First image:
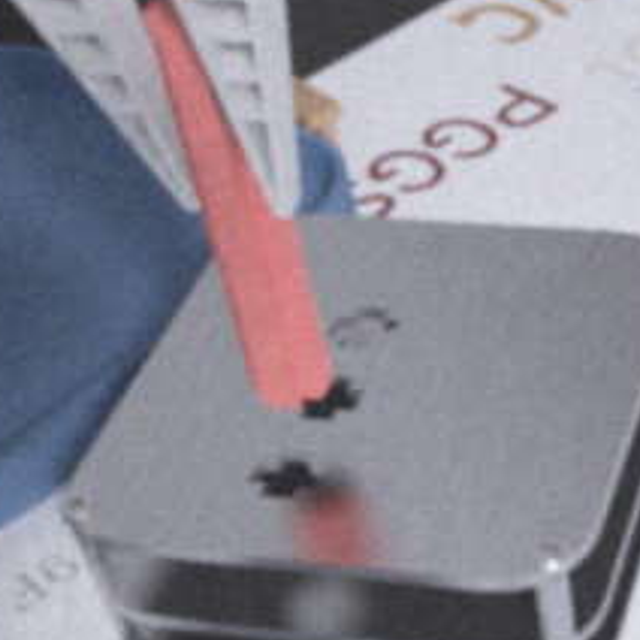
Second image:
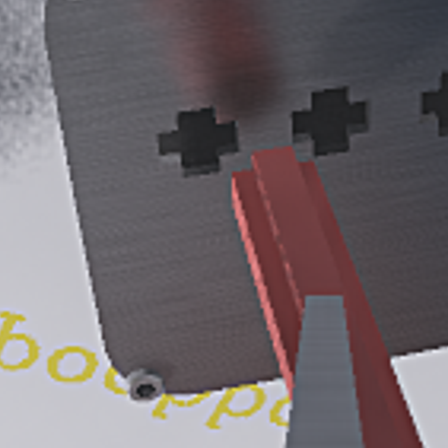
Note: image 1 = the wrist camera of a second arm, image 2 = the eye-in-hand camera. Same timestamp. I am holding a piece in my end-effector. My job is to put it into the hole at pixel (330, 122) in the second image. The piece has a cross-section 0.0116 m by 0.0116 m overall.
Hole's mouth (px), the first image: (326, 397)
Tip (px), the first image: (293, 384)
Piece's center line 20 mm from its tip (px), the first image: (264, 277)
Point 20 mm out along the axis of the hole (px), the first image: (300, 296)
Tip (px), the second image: (272, 182)
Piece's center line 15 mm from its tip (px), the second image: (296, 251)
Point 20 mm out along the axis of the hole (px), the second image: (366, 204)
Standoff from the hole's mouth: 11.1 mm
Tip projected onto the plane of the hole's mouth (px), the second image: (257, 137)
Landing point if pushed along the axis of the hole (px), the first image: (308, 439)
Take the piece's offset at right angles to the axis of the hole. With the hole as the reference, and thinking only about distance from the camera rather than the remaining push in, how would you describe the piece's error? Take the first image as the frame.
Closer to the camera than the target
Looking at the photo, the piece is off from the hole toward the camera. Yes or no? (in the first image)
Yes
